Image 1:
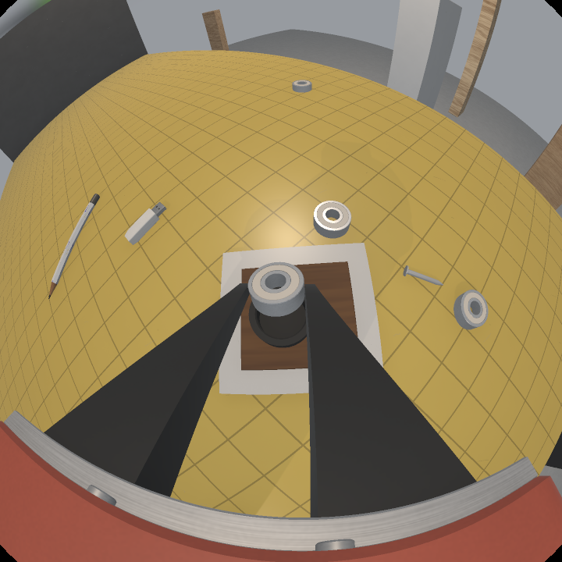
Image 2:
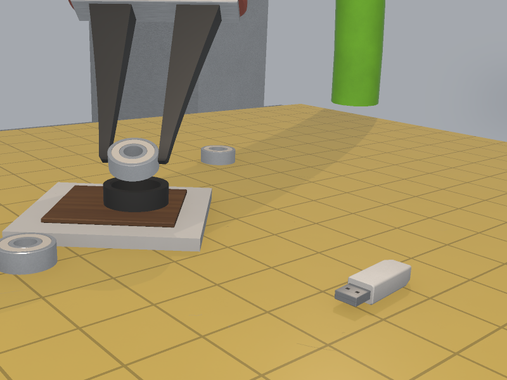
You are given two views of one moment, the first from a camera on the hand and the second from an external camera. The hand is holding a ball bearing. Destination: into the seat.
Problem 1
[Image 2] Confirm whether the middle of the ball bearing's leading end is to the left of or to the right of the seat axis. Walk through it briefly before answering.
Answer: Lower end at (134,166), seat at (136,183)
Gap along the axis ≈ 12.9 mm
Pushed straight in, it lands at (134,186)
Its miss has a component of 1.8 px left
Scale that way ≈ 1.64 px/mm
Offset = 1.8 / 1.64 = 1.1 mm
Answer: Left
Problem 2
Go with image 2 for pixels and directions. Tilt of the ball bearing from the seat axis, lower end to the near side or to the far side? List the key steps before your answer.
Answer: If it were straight, the ball bearing would be seen about 76° from end-on
It's seen about 55° from end-on
Its upper end leans 76 - 55 = 21° to the near side, so its lower end points to the far side
Answer: Far side
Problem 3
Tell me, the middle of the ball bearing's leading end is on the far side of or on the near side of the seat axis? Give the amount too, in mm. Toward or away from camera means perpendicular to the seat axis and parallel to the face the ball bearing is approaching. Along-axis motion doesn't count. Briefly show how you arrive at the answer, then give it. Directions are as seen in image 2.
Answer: Image 2: lower end at (134,166), seat at (136,183)
Image 1: lower end at (278,294), seat at (281,312)
Let g be the gap along the axis, d the offset away from image 2's camera, and s the offset to the right in image 2
s ≈ -1.1 mm
In image 2 it looks 10.4 mm out along the axis: 0.96 g + 0.27 d = 10.4
In image 1 it looks 10.4 mm out along the axis: 0.25 g - 0.96 d + 0.13 s = 10.4
Solving: g = 13.0 mm, d = -7.6 mm
Answer: 7.6 mm to the near side
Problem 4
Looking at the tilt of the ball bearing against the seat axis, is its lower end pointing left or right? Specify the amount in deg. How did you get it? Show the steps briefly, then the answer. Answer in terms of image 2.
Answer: Lower end at (134,166)
10 mm back along its center line: (133,153)
If it were straight, that would be at (133,150)
The difference has a component of 0.7 px left
At about 1.69 px/mm, that's 0.7 / 1.69 = 0.4 mm
Its upper end leans asin(0.4 / 10) = 2° that way, so its lower end points right
Answer: 2° right
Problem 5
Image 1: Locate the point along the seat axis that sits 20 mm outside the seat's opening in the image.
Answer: (277,304)
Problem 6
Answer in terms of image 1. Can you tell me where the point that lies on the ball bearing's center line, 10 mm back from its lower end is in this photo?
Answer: (275,282)
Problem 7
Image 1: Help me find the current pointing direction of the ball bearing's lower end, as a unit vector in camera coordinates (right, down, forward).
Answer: [0.12, 0.67, 0.73]
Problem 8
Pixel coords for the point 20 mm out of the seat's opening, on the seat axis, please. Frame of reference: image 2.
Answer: (135,152)
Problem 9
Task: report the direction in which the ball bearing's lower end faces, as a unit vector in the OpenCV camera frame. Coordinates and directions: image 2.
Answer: [-0.06, 0.79, 0.60]
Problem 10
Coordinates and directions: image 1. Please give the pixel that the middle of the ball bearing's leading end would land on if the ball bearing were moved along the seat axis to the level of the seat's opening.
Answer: (280,300)
